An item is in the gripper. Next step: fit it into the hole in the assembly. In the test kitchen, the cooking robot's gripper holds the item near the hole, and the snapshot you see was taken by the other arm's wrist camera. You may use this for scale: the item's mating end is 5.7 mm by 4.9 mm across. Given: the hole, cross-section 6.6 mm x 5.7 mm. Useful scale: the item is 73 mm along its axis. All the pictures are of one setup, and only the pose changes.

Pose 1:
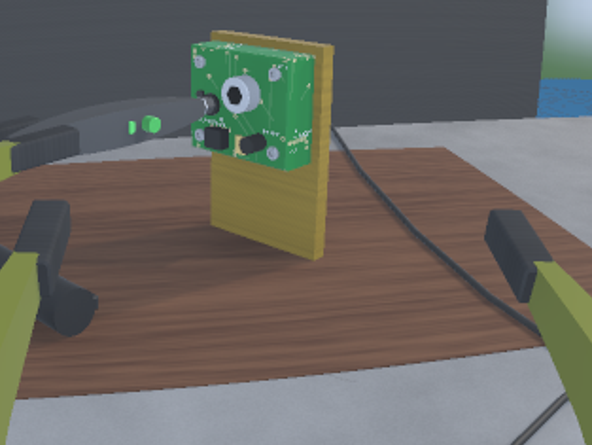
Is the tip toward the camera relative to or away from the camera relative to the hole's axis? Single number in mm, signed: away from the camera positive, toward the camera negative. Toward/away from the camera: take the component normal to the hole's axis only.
-0.9

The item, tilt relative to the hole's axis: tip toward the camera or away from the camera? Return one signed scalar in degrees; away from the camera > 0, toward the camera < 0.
-1.5

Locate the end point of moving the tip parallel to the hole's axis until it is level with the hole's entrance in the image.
(237, 97)

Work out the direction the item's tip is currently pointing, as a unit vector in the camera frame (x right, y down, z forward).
[0.72, -0.25, 0.65]

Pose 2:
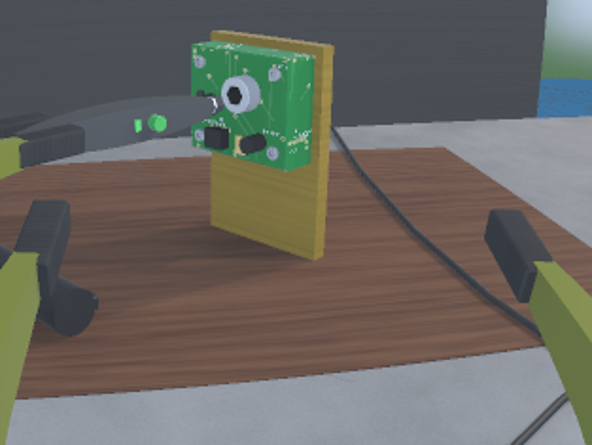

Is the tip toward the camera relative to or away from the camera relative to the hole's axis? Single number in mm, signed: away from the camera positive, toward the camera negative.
0.8

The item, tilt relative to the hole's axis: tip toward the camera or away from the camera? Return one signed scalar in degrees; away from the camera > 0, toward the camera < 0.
-6.0

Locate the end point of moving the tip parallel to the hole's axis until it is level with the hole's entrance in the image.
(233, 100)

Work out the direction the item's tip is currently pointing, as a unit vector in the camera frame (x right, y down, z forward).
[0.77, -0.25, 0.59]

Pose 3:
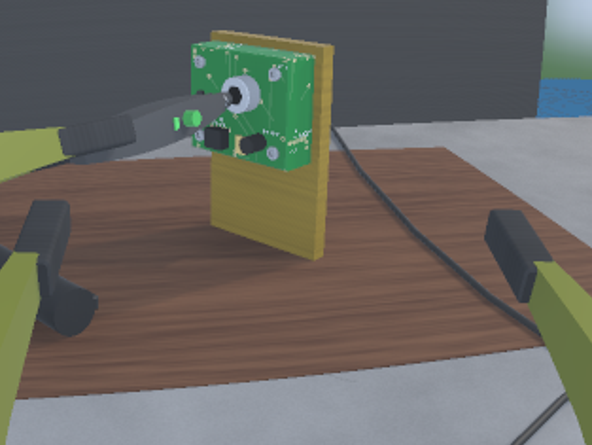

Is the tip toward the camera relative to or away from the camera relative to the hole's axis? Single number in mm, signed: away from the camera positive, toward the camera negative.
-1.4

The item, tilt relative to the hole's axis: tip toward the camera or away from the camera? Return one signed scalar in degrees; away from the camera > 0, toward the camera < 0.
10.2

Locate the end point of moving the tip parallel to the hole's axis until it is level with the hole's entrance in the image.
(237, 96)

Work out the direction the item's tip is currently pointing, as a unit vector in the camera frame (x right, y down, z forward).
[0.55, -0.32, 0.77]

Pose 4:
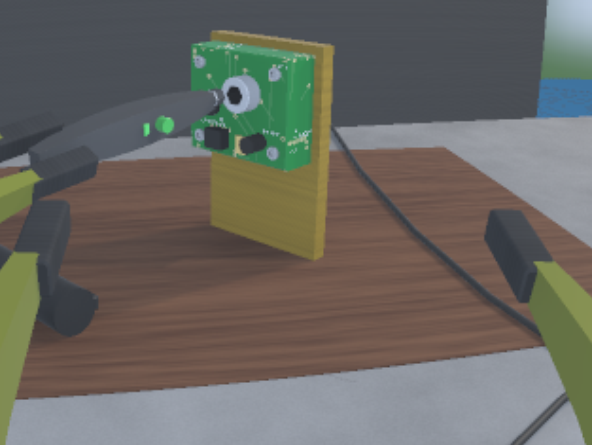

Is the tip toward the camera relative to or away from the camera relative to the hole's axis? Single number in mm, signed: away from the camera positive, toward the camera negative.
3.5

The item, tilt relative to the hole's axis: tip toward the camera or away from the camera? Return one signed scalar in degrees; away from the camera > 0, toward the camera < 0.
-4.0

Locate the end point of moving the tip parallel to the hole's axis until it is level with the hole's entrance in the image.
(226, 94)

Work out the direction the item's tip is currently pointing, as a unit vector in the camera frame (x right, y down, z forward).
[0.72, -0.35, 0.60]

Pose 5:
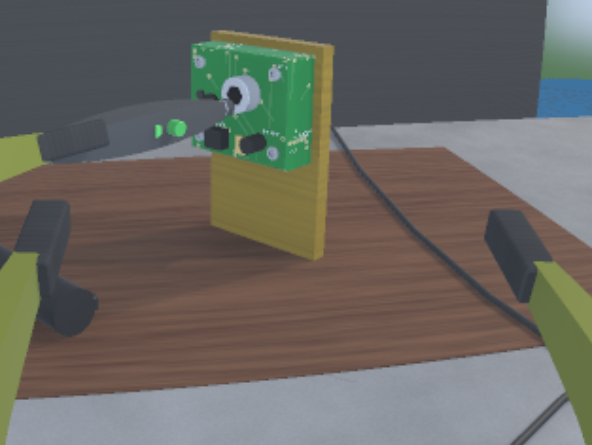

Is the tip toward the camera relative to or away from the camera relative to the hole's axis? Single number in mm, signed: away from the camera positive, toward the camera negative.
-3.7

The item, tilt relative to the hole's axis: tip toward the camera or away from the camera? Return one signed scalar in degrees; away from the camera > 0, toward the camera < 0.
0.0

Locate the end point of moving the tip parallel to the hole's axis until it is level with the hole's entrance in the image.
(244, 102)

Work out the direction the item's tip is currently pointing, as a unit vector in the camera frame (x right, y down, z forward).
[0.70, -0.27, 0.66]

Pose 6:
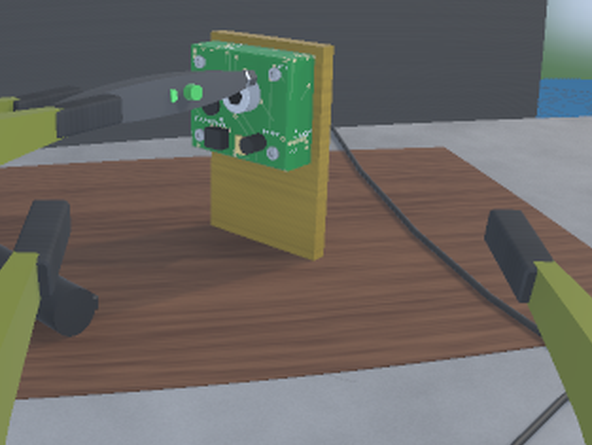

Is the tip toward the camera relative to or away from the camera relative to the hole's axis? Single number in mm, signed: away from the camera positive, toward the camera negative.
-11.5

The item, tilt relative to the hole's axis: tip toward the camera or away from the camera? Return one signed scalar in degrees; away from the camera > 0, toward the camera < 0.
-5.1

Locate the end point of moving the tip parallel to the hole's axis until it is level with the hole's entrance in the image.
(257, 76)

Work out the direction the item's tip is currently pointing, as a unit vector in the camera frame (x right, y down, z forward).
[0.76, -0.26, 0.60]

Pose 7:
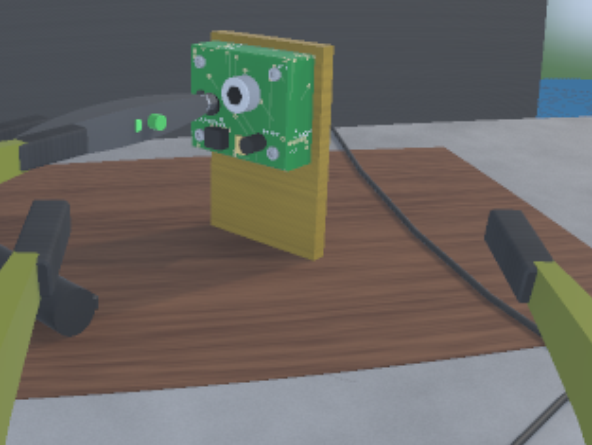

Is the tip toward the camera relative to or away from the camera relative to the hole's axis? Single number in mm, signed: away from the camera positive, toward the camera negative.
0.0

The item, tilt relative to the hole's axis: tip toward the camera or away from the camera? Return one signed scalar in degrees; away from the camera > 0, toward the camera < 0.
0.0

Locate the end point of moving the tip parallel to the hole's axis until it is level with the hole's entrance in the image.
(234, 95)

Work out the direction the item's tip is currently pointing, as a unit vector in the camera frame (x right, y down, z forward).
[0.70, -0.27, 0.66]

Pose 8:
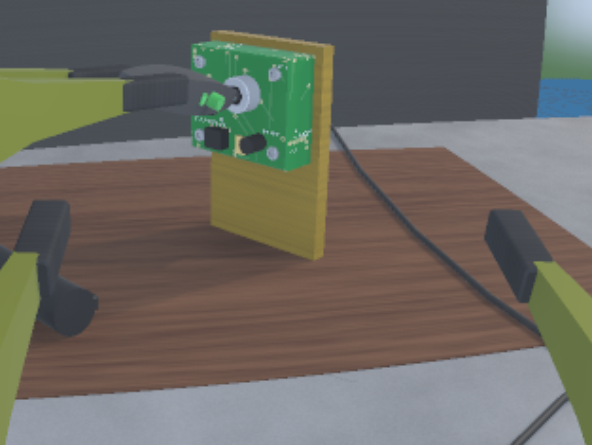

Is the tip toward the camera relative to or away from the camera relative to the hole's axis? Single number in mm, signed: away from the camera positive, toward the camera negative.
-0.2

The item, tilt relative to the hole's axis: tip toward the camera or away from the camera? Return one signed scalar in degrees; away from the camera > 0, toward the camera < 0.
22.9

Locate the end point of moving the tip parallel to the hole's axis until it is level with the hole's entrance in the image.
(234, 95)

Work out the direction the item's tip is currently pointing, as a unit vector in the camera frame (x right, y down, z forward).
[0.40, -0.12, 0.91]
